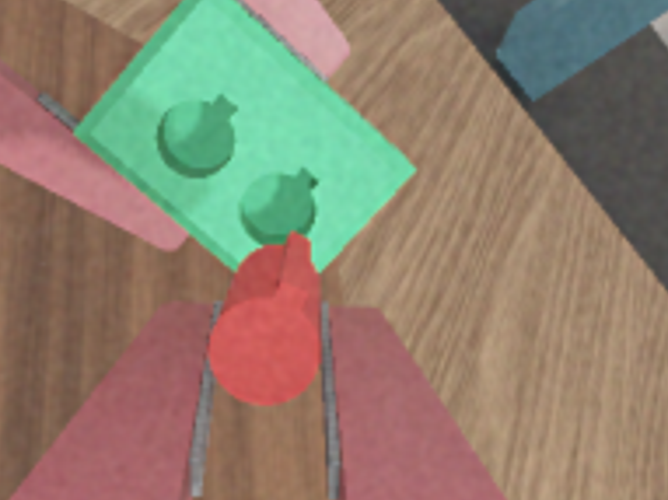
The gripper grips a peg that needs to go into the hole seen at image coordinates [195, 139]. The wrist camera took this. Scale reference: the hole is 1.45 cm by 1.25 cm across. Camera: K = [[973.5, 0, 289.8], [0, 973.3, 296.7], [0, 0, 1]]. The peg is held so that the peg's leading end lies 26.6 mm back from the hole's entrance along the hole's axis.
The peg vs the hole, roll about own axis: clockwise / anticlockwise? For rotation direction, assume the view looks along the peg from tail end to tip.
anticlockwise
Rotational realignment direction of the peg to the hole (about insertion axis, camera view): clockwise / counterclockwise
clockwise
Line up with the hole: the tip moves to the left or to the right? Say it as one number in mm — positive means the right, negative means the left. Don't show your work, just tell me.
-13.0
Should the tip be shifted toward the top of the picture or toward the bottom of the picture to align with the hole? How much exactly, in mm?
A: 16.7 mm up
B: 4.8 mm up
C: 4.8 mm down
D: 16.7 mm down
A
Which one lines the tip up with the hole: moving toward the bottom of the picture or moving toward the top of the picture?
up
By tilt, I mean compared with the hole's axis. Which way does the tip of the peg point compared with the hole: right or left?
Right
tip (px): x=276, y=287
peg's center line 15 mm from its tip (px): x=271, y=315
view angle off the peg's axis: 14°
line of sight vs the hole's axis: 9°
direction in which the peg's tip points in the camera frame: [0.03, -0.24, 0.97]
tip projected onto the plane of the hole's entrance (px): x=278, y=242
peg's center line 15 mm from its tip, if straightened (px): x=275, y=320
